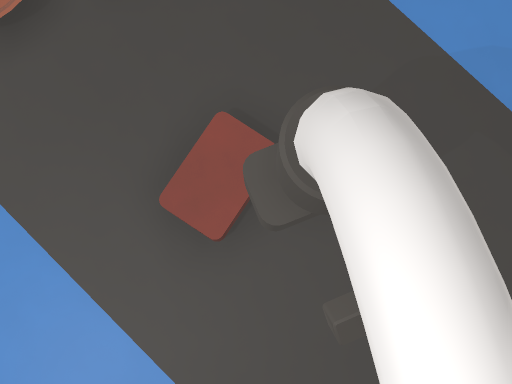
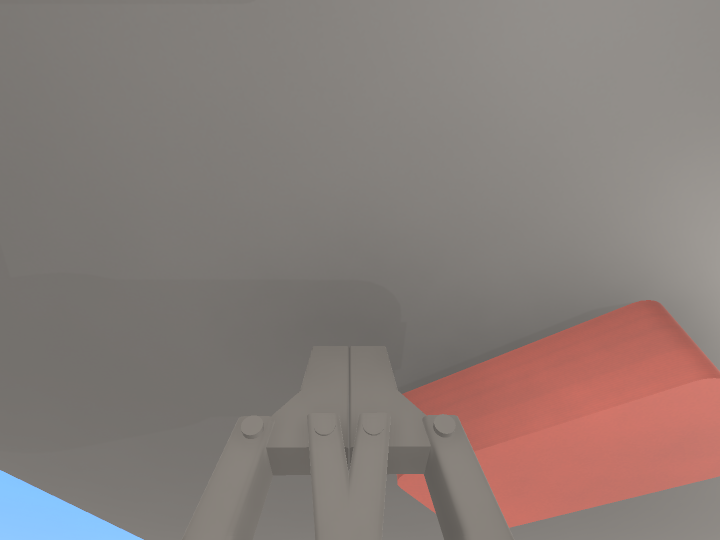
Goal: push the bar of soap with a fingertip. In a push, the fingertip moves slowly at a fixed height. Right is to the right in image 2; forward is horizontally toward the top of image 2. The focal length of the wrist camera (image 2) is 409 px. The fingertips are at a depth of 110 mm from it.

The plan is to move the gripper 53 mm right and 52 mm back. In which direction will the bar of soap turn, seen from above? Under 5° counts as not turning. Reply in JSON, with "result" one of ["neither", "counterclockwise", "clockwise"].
{"result": "counterclockwise"}

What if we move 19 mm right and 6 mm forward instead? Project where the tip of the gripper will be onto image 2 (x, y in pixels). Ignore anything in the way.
(419, 345)

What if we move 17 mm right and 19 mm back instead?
(408, 402)

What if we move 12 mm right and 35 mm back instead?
(388, 430)
